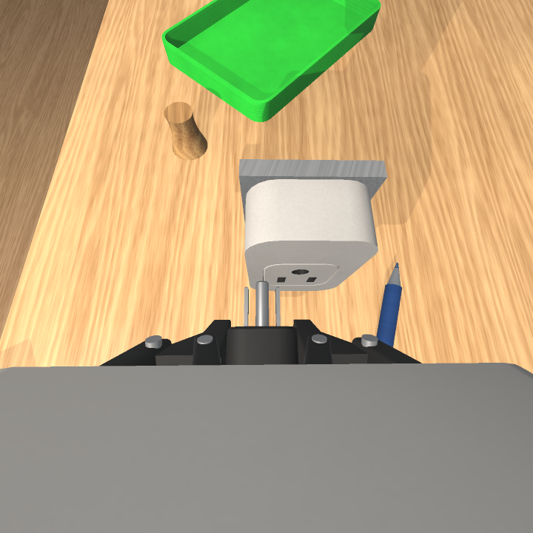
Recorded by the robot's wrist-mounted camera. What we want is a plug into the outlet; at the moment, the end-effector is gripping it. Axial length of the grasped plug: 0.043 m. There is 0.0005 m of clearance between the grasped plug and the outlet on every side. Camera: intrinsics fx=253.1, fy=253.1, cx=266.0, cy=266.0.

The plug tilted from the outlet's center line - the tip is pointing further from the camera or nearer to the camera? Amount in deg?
1° nearer
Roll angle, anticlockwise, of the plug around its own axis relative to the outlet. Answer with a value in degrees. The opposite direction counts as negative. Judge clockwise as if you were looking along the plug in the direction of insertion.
0
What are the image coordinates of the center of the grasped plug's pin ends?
(262, 285)
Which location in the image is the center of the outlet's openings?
(298, 276)
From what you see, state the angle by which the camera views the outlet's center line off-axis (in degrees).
74
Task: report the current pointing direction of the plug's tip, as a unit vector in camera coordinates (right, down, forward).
[-0.01, -0.96, 0.29]
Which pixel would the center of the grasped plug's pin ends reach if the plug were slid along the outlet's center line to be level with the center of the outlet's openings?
(262, 276)
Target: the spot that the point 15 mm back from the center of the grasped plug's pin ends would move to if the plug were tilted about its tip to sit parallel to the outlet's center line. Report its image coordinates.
(262, 324)
